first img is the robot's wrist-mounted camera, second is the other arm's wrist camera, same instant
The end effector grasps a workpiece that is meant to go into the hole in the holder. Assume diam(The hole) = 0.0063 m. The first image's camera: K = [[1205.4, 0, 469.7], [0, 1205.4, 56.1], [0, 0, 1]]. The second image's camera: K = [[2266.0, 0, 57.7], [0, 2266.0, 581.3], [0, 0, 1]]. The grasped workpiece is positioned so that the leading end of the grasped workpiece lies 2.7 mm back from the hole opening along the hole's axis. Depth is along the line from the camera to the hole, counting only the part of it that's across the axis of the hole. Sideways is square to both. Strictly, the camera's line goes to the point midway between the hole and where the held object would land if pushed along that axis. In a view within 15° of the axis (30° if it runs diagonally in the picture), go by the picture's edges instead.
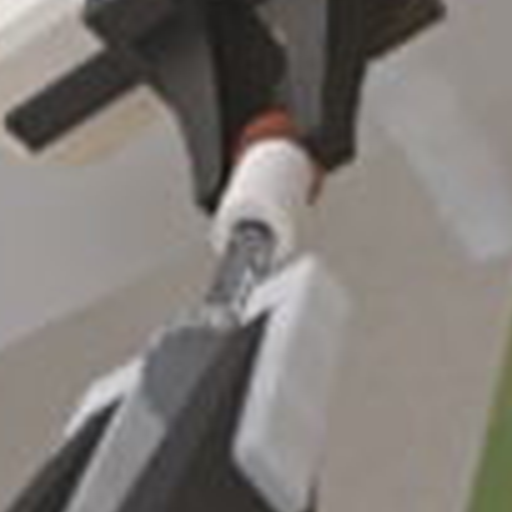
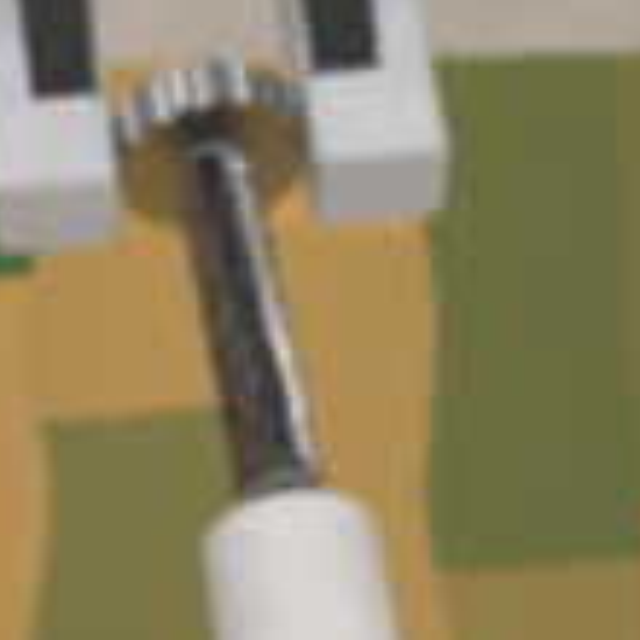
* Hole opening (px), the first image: (252,238)
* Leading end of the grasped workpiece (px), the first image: (248,246)
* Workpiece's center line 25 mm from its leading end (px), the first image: (217,345)
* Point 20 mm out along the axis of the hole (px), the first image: (223,314)
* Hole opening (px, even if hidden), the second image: (288,534)
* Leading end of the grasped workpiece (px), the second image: (283,499)
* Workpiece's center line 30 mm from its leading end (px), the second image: (210,153)
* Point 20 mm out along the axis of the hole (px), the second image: (248,290)
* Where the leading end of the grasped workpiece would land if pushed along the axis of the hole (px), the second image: (288,533)
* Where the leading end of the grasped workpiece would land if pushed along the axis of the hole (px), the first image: (252,237)
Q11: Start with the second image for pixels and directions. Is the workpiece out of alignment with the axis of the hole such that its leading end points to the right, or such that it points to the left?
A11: Right
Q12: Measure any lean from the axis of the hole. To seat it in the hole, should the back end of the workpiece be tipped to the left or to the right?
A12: right
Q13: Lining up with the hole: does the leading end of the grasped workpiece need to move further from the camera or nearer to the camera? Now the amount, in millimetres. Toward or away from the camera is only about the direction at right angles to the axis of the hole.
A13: Further, 0.1 mm
